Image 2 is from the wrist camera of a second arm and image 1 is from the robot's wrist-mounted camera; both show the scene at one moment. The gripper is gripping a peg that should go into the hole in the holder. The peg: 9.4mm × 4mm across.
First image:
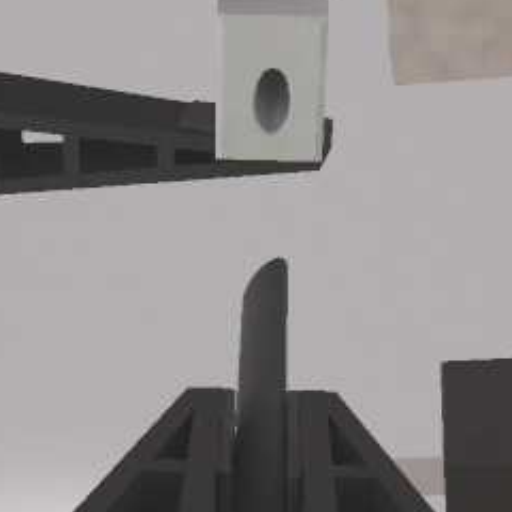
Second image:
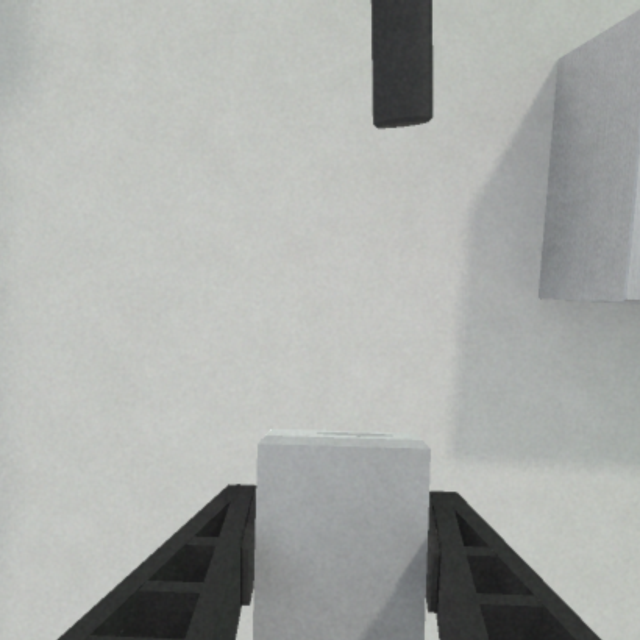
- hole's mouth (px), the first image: (272, 102)
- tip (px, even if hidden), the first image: (264, 283)
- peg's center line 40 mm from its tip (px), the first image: (259, 458)
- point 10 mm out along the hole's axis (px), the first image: (271, 130)
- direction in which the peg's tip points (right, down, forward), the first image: [0.05, -0.50, 0.87]
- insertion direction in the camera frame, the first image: [0.05, -0.53, 0.84]
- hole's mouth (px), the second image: (354, 434)
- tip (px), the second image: (402, 124)
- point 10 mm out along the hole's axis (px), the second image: (356, 365)
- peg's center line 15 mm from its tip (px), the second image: (401, 17)
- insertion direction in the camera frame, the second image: [-0.03, 1.00, 0.06]
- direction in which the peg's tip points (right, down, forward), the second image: [0.02, 1.00, 0.06]
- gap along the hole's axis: 0.0444 m
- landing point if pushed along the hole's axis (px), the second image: (392, 435)
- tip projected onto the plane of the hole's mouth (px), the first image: (268, 135)

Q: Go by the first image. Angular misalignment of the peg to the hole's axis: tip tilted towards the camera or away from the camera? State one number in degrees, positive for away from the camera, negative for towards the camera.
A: +3

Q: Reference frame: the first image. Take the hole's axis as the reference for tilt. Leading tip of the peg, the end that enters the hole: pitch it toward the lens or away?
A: Toward the lens

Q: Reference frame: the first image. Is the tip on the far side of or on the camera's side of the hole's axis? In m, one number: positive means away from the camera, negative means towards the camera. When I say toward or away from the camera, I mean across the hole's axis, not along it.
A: +0.0055

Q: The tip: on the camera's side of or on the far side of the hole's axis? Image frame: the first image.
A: far side

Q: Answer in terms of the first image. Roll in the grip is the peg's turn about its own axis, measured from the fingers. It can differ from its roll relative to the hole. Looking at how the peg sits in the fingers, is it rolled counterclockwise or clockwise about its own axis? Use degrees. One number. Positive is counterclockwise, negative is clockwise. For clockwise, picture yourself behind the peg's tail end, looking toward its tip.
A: -29

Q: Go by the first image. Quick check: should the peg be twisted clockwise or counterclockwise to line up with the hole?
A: counterclockwise

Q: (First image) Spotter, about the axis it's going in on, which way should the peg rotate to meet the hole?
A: Counterclockwise
